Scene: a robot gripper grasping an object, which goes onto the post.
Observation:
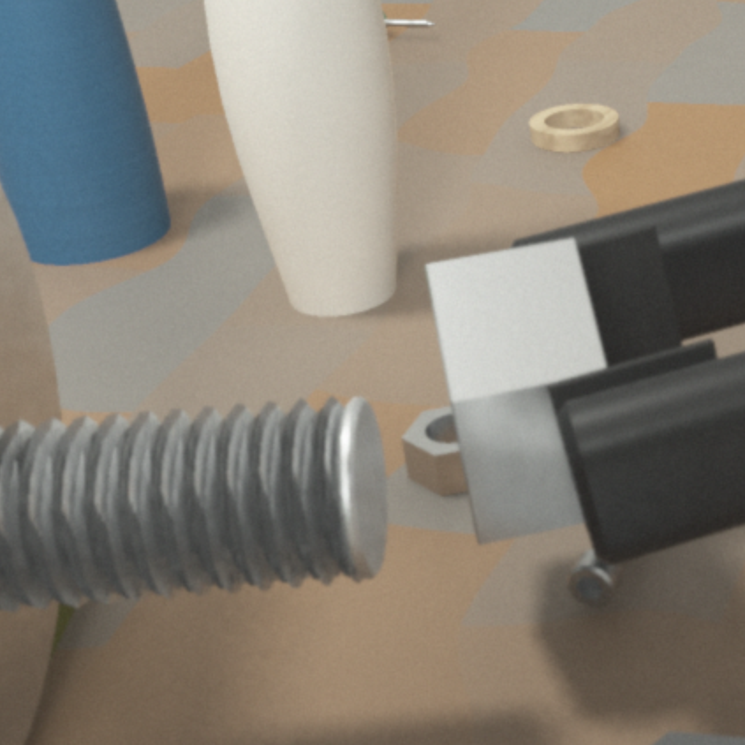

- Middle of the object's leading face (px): (451, 406)
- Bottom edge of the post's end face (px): (376, 573)
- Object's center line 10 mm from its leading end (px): (522, 392)
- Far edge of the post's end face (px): (386, 484)
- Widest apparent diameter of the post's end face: 172 px
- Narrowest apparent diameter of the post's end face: 32 px
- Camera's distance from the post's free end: 22.2 cm
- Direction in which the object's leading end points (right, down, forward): [-0.96, 0.18, -0.21]
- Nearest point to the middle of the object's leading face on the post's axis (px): (431, 482)
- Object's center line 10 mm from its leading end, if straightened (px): (523, 401)
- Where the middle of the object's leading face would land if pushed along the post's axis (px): (397, 410)
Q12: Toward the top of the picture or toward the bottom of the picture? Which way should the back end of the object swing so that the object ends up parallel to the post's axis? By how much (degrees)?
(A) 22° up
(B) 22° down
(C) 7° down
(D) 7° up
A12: C
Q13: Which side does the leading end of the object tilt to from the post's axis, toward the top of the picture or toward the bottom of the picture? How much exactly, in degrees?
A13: Down, 7°
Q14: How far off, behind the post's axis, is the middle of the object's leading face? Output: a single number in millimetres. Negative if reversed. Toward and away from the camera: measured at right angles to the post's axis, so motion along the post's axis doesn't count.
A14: 23.1
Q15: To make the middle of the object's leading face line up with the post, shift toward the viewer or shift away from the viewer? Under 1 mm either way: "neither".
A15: Toward
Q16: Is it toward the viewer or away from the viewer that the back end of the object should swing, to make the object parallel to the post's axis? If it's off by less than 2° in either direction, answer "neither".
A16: Toward
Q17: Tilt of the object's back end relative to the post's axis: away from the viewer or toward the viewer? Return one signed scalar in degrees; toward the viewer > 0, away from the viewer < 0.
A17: -8
